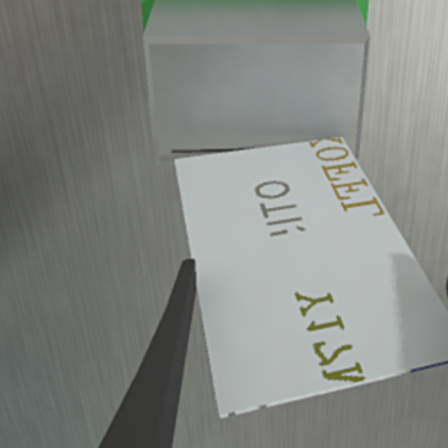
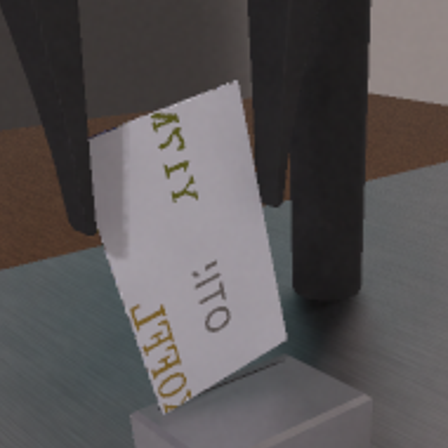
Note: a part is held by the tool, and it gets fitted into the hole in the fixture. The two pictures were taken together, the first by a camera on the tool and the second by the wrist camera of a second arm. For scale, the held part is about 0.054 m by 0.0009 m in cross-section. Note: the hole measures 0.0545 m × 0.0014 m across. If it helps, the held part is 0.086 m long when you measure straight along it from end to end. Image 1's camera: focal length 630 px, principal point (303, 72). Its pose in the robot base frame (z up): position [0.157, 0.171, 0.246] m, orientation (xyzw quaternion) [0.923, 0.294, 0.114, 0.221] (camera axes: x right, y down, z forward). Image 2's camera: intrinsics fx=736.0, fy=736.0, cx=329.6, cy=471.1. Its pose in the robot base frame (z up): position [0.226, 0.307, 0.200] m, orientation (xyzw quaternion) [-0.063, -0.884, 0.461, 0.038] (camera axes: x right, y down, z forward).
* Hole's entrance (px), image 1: (255, 149)
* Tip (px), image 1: (261, 148)
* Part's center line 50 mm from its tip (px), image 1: (304, 259)
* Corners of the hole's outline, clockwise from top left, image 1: (174, 149), (335, 146), (335, 149), (174, 153)
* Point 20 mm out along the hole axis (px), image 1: (256, 188)
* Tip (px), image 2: (227, 375)
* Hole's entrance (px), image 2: (225, 383)
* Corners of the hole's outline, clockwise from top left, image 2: (160, 407), (281, 360), (283, 361), (162, 409)
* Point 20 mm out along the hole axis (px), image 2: (221, 330)
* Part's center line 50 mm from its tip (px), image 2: (191, 238)
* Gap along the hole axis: 5.3 mm
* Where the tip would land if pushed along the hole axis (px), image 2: (228, 389)
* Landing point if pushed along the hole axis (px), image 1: (260, 138)
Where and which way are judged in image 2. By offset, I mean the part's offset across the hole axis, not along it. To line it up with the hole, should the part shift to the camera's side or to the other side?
the other side
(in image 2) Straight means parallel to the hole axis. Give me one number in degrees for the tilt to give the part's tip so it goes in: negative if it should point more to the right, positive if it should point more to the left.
+9°
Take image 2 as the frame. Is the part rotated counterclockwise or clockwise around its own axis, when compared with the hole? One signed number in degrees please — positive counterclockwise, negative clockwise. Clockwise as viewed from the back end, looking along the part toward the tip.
0
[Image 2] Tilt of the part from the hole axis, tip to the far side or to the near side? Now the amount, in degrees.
Far side, 7°
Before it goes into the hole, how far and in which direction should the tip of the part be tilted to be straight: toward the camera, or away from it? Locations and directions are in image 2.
7° toward the camera
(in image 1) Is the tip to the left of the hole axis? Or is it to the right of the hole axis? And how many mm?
Right, 1.7 mm
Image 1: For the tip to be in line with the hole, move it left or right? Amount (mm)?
Left, 1.7 mm
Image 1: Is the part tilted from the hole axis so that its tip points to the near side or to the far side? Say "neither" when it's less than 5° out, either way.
neither
